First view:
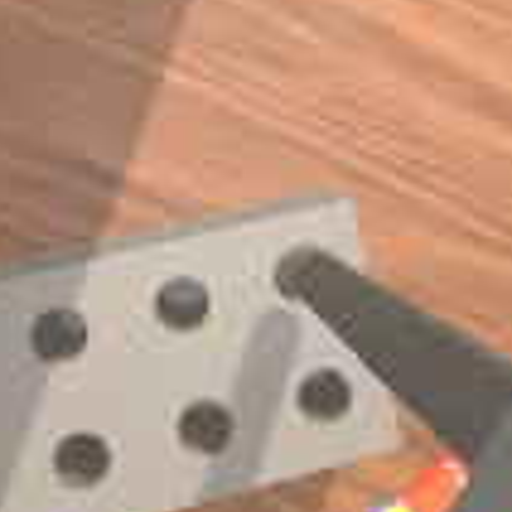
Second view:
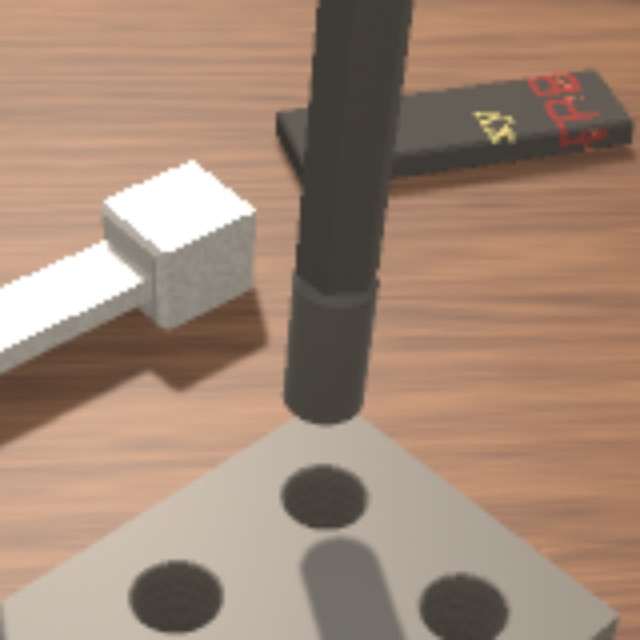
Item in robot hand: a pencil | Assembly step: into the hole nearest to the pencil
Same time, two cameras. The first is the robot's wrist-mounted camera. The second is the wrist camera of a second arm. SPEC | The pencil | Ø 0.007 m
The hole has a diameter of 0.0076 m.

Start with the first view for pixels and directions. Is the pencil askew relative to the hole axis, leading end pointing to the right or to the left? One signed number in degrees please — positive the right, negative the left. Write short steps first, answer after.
Leading end at (307, 269)
50 mm back along its center line: (362, 311)
If it were straight, that would be at (339, 314)
The difference has a component of 22.3 px to the right
At about 9.61 px/mm, that's 22.3 / 9.61 = 2.3 mm
Its tail end leans asin(2.3 / 50) = 3° that way, so its leading end points to the left
Final answer: -3
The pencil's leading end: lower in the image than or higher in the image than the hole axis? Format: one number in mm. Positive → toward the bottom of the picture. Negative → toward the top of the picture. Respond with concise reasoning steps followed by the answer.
Leading end at (307, 269), hole at (300, 276)
Gap along the axis ≈ 9.7 mm
Pushed straight in, it lands at (302, 263)
Its miss has a component of 13.2 px toward the top of the picture
Scale that way ≈ 7.02 px/mm
Offset = 13.2 / 7.02 = 1.9 mm
Final answer: -1.9
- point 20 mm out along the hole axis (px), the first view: (309, 291)
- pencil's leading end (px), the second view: (322, 405)
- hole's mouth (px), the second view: (325, 496)
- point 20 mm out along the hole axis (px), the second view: (335, 331)
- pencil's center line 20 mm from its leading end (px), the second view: (342, 217)
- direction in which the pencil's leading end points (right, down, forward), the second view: [-0.14, 0.67, 0.73]
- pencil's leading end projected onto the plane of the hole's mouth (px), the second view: (317, 482)
